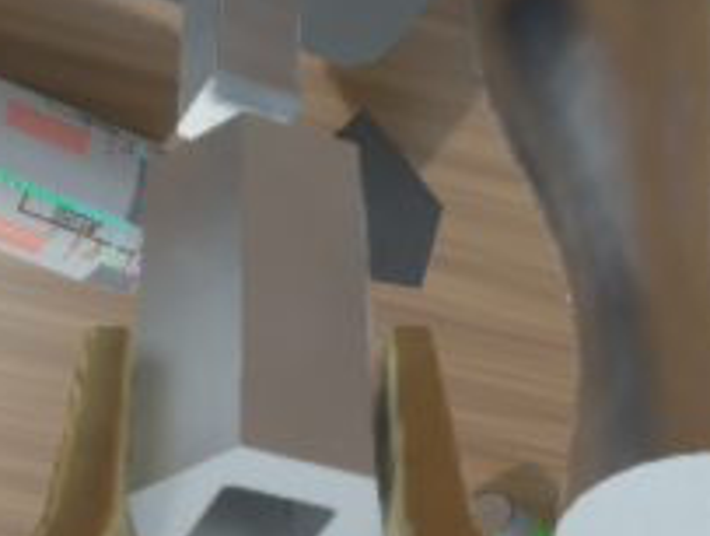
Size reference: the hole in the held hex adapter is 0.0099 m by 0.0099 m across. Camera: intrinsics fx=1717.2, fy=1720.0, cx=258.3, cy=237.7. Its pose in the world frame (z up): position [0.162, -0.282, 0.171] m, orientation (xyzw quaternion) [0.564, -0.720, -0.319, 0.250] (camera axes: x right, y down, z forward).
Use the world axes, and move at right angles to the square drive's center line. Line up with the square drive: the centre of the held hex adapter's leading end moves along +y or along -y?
+y
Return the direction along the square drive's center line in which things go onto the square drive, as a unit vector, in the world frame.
[0.00, 0.00, -1.00]
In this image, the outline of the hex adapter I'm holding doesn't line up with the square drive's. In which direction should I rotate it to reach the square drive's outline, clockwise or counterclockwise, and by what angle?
Clockwise, 4°.
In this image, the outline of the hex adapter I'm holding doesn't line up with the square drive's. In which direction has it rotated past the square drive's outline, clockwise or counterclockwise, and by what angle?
Counterclockwise, 4°.
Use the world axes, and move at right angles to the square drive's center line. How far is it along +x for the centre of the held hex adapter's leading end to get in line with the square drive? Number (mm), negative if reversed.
1.4
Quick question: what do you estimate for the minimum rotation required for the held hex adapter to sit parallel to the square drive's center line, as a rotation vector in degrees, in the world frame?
[0, 0, 0]
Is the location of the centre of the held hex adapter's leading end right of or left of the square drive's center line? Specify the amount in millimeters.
right, 1.9 mm
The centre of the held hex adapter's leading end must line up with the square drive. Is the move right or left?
left
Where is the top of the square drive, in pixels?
(239, 116)
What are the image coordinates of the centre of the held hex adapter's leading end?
(258, 194)
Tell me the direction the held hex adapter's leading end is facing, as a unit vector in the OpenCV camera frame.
[0.00, -0.74, 0.67]
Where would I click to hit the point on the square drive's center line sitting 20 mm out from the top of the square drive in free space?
(237, 270)
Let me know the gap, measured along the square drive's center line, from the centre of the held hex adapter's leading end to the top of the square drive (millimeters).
9.5 mm
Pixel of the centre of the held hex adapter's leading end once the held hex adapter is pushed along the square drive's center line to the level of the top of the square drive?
(258, 124)
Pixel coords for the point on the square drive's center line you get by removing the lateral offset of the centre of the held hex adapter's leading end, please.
(238, 187)
